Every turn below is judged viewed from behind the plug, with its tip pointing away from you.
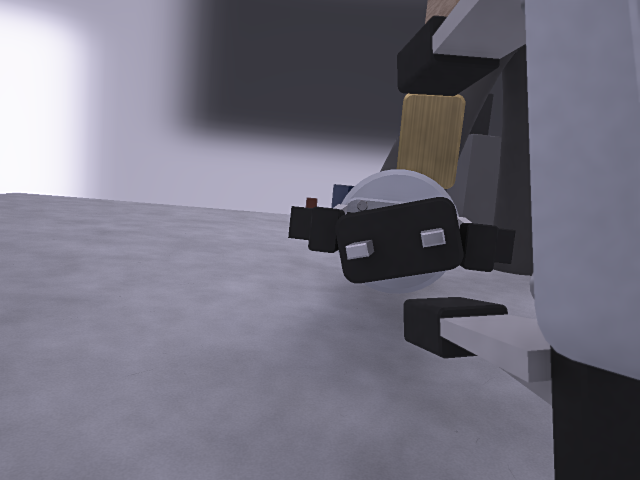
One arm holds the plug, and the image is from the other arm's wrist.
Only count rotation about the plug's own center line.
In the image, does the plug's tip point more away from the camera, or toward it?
toward
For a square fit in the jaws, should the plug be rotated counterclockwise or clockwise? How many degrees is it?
counterclockwise, 17°
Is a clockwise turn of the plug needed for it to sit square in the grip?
no
